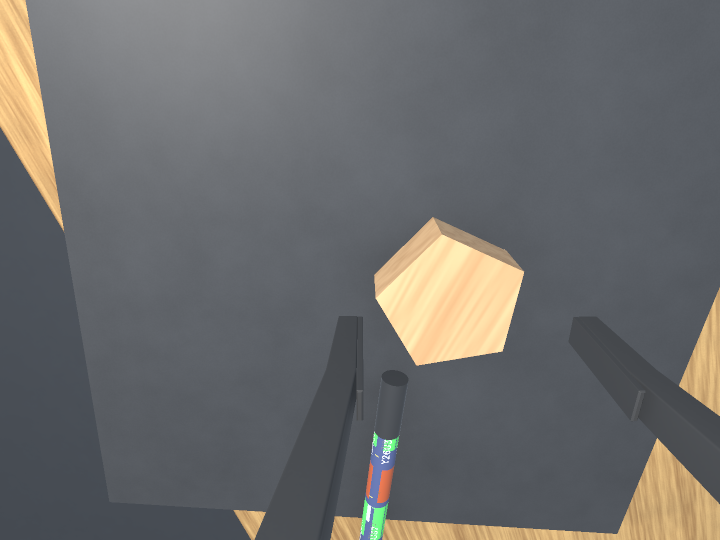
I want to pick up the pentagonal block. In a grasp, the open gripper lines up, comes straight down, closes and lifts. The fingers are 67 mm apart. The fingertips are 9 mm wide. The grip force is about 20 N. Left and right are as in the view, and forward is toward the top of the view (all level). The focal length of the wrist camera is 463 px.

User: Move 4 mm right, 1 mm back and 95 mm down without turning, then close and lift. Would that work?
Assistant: No.

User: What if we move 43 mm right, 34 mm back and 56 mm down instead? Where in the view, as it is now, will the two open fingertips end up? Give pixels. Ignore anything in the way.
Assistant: [456, 332] and [601, 332]

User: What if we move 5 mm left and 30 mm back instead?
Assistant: [349, 403] and [542, 404]

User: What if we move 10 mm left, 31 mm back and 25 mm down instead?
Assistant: [337, 366] and [505, 367]

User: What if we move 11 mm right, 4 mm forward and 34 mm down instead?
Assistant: [391, 275] and [564, 276]
